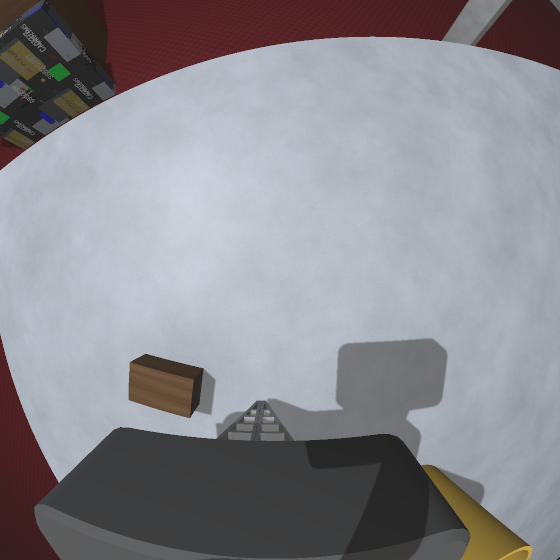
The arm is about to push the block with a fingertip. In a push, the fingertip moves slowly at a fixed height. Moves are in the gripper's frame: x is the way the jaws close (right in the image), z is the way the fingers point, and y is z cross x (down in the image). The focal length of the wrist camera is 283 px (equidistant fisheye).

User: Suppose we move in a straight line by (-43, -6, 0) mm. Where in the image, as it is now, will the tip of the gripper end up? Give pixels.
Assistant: (189, 396)

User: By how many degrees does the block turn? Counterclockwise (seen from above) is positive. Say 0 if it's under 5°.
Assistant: 0

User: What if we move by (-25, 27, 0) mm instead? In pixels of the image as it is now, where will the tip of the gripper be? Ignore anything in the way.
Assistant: (223, 444)

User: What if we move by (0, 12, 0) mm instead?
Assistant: (262, 426)

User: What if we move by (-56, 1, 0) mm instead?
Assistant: (171, 404)
